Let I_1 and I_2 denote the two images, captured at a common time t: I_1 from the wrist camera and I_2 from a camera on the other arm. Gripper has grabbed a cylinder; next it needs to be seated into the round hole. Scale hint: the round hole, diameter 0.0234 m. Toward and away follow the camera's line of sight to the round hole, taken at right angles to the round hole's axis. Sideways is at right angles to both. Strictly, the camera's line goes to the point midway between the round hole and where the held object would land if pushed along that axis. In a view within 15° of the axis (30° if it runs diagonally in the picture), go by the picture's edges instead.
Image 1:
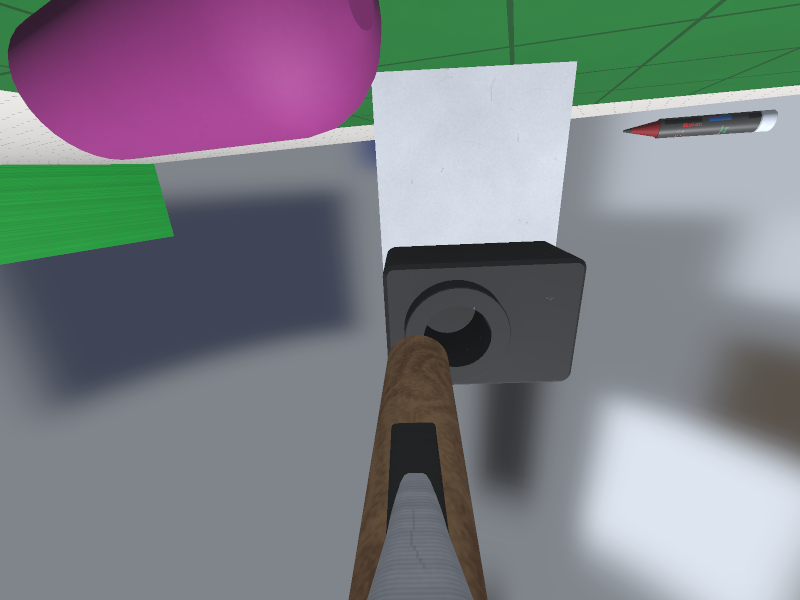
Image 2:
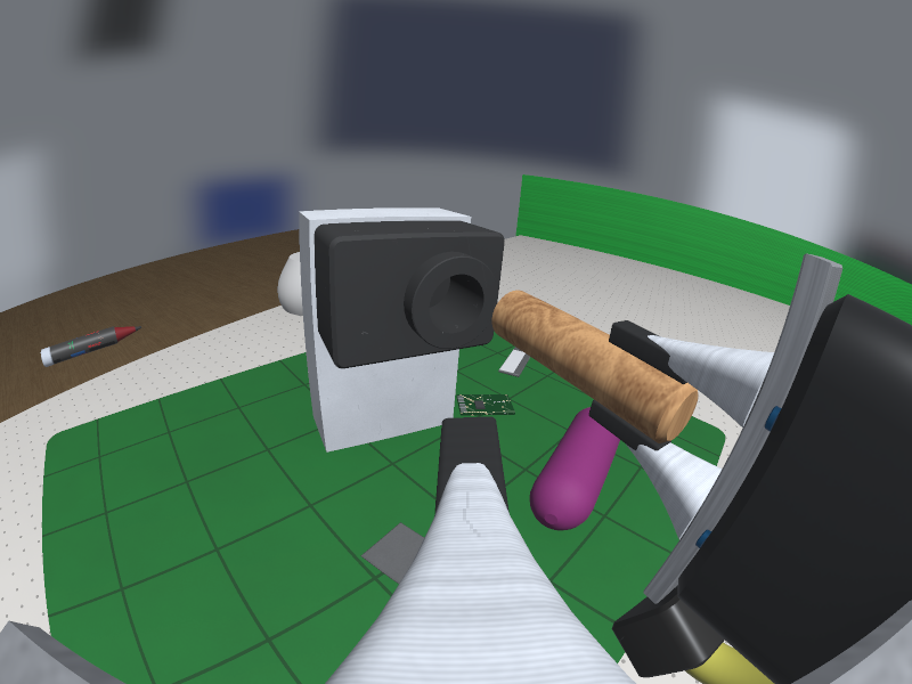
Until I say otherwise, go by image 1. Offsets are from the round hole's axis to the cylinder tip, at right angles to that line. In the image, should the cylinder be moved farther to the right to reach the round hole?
Yes
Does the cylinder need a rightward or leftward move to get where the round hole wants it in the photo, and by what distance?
Rightward, 14 mm
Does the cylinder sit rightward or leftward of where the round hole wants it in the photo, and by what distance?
Leftward, 14 mm
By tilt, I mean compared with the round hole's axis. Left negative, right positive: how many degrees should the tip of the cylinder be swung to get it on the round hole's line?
-2°
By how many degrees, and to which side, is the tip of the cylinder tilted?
2° to the right
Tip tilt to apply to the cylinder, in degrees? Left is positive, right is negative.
+2°
